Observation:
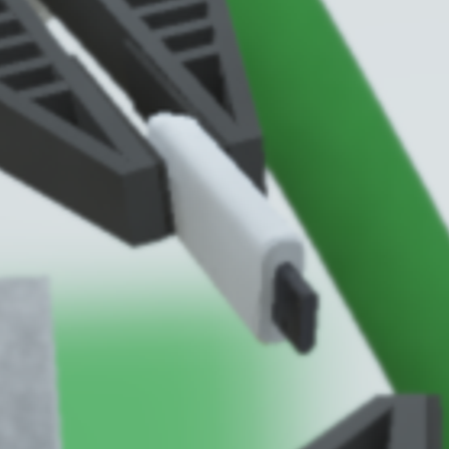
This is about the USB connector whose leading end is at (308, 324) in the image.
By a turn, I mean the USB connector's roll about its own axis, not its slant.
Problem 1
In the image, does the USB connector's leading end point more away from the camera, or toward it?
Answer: Toward
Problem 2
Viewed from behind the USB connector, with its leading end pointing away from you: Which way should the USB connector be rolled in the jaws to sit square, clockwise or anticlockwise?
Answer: Clockwise
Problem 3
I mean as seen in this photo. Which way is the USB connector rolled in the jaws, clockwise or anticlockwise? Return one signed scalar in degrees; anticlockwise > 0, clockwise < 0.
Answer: -8
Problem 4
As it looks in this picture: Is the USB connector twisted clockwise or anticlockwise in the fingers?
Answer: Clockwise
